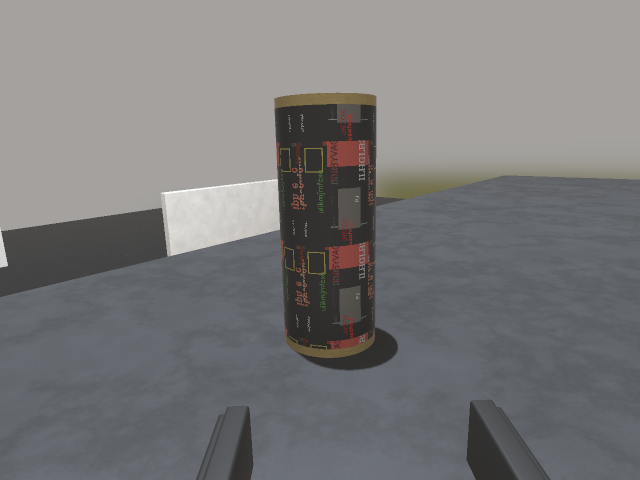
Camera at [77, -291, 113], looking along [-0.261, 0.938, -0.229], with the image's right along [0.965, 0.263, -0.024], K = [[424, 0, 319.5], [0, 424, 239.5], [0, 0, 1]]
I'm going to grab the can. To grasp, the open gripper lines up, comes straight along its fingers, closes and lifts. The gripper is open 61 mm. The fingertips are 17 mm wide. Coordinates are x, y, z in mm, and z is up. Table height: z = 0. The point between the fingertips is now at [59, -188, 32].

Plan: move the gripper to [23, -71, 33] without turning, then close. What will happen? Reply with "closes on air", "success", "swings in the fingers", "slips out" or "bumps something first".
success

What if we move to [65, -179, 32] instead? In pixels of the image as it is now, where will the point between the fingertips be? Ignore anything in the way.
[384, 415]
